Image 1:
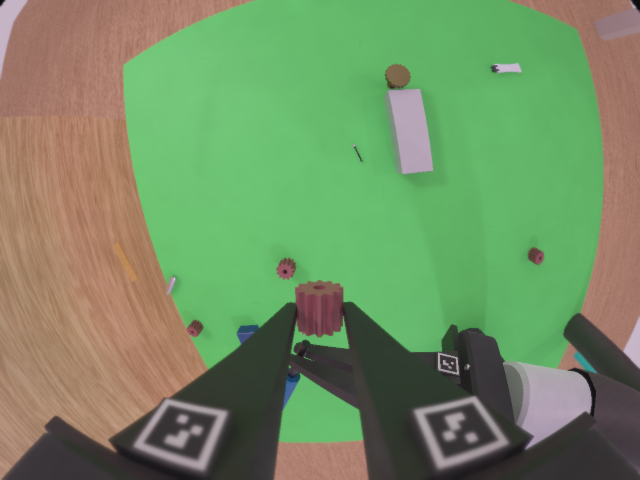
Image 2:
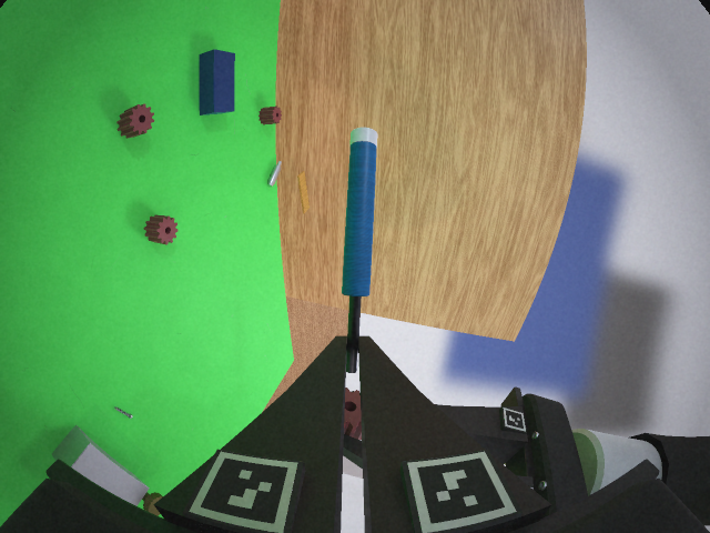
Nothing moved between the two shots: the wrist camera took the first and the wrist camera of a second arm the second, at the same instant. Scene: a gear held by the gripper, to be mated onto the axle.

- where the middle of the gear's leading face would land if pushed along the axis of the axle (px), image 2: (352, 373)
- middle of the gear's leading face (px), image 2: (350, 406)
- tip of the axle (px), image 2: (351, 371)
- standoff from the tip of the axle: 17.6 mm
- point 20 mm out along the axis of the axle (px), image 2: (349, 407)
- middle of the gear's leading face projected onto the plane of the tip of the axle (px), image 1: (310, 345)
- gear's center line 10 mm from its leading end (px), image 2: (345, 417)
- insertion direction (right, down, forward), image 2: [0.05, -1.00, -0.03]
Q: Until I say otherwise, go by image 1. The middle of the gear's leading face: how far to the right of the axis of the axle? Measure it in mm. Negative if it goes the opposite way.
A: 2.9
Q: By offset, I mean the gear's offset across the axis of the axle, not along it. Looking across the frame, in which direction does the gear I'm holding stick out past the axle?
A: To the right.
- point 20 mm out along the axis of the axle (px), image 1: (316, 320)
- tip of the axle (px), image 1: (306, 343)
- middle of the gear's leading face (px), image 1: (319, 326)
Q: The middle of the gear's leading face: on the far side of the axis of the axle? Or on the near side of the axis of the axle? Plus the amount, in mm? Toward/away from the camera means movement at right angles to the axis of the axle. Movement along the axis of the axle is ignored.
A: near side, 0.6 mm
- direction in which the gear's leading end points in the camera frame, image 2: [0.23, -0.88, -0.41]
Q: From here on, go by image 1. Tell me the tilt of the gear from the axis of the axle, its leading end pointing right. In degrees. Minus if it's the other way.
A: 22
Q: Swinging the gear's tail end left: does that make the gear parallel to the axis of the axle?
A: no
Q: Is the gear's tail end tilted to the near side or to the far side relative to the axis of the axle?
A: far side
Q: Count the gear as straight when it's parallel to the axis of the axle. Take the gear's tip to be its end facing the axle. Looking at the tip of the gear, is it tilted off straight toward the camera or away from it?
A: Toward
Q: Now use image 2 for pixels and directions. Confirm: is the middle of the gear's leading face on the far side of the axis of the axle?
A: no
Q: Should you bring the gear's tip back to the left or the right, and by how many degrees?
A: The left, 11°
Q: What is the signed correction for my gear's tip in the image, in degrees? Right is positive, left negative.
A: -11°
